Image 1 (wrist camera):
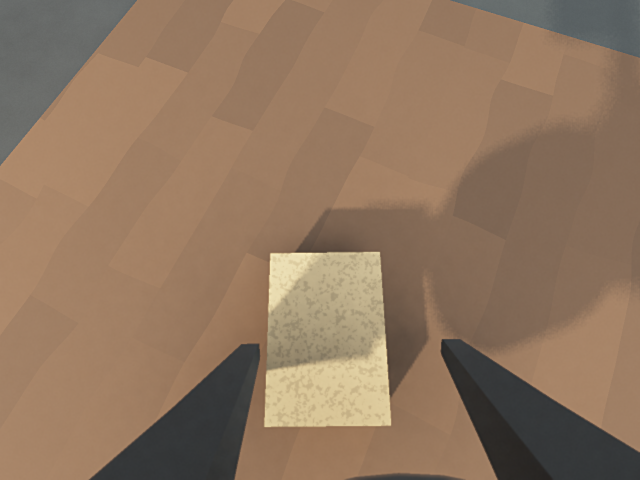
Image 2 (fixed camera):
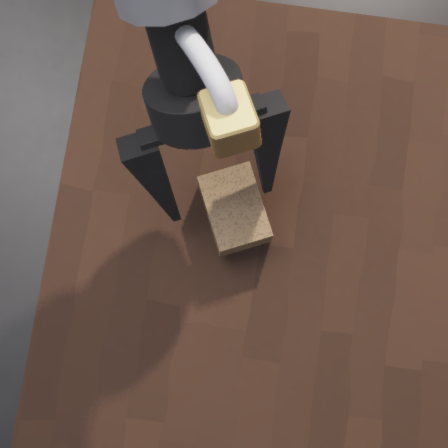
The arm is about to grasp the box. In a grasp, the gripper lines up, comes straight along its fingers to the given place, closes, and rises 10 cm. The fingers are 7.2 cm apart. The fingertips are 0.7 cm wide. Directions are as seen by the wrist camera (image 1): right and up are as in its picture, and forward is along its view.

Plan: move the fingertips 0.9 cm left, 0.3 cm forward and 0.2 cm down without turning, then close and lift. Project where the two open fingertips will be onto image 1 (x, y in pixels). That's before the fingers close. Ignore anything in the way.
[237, 353] and [415, 349]

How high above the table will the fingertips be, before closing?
2.6 cm

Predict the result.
It's held firmly, and lifts cleanly.

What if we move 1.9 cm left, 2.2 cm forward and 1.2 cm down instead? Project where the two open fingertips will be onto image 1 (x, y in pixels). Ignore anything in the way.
[224, 361] and [383, 357]
